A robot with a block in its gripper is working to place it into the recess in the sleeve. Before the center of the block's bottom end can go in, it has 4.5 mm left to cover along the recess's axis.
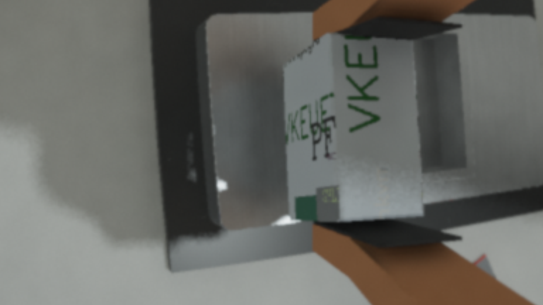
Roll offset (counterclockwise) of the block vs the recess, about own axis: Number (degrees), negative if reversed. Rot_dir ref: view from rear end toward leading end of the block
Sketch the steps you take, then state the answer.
Across its leading end, its midline runs from (320, 69) to (327, 216)
Matched to the recess, that would run from (314, 69) to (332, 216)
So it's rolled about 4° clockwise
So: -4
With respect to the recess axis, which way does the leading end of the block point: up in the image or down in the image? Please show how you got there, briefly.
Leading end at (323, 141)
30 mm back along its center line: (376, 125)
If it were straight, that would be at (381, 143)
The difference has a component of 18.2 px up in the image
At about 4.89 px/mm, that's 18.2 / 4.89 = 3.7 mm
Its rear end leans asin(3.7 / 30) = 7° that way, so its leading end points down in the image
So: Down
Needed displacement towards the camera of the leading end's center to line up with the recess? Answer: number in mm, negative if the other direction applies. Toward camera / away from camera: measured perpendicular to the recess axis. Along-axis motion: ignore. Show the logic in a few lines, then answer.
Leading end at (323, 141), recess at (432, 102)
Gap along the axis ≈ 4.5 mm
Pushed straight in, it lands at (316, 141)
Its miss has a component of 117.9 px towards the camera
Scale that way ≈ 3.34 px/mm
Offset = 117.9 / 3.34 = 35.3 mm
So: -35.3
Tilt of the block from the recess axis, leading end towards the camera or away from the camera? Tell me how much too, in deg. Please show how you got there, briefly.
If it were straight, the block would be seen about 23° from end-on
It's seen about 22° from end-on
Its rear end leans 23 - 22 = 1° towards the camera, so its leading end points away from the camera
So: Away, 1°
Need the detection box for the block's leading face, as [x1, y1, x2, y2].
[284, 67, 361, 218]
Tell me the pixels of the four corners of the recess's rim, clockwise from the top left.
(395, 32), (457, 32), (466, 167), (405, 175)
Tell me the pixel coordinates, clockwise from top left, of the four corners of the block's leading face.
(284, 67), (353, 70), (361, 214), (291, 218)
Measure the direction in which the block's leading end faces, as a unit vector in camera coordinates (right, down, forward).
[-0.37, 0.12, 0.92]
